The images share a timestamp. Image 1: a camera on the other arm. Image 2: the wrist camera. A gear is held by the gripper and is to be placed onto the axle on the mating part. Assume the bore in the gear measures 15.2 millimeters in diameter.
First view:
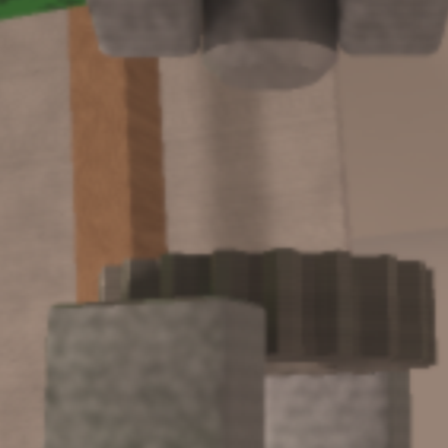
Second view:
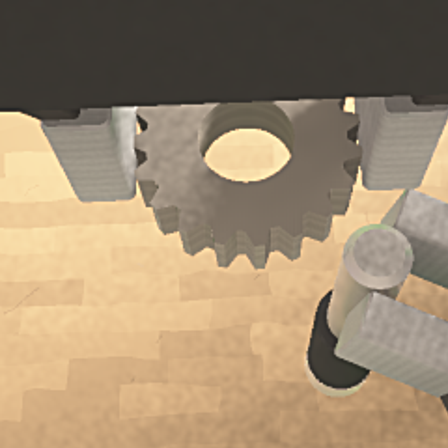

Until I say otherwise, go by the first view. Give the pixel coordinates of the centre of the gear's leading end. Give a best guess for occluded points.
(266, 273)
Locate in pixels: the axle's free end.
(270, 77)
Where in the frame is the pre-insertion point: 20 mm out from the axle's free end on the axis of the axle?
(271, 291)
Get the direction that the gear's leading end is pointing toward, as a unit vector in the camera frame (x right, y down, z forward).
[-0.01, -0.98, 0.20]
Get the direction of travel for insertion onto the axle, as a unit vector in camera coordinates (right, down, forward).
[-0.01, -0.98, 0.20]
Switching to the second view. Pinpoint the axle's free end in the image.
(379, 252)
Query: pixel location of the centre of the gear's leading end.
(247, 167)
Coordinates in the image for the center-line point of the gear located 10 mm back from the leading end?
(246, 138)
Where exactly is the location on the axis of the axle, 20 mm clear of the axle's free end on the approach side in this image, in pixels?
(396, 206)
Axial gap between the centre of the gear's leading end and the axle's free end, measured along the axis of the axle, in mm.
14.9 mm
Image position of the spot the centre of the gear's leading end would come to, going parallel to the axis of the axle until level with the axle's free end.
(249, 204)
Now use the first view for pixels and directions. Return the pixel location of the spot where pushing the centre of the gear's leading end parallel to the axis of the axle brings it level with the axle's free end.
(265, 141)
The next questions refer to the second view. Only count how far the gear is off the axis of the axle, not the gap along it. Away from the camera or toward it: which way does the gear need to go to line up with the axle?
toward
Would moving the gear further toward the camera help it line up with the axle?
Yes
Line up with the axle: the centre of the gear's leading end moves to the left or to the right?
right
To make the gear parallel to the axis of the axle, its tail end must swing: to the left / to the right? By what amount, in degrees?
0 degrees
